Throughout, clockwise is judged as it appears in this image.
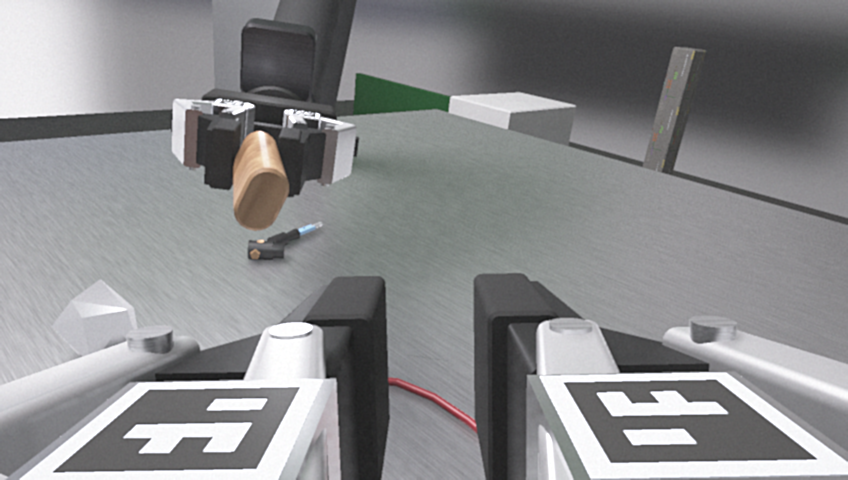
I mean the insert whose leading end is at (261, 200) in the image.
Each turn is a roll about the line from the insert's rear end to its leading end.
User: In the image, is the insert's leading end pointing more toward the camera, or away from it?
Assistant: toward
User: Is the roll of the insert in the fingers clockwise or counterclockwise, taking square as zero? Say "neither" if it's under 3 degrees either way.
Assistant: clockwise
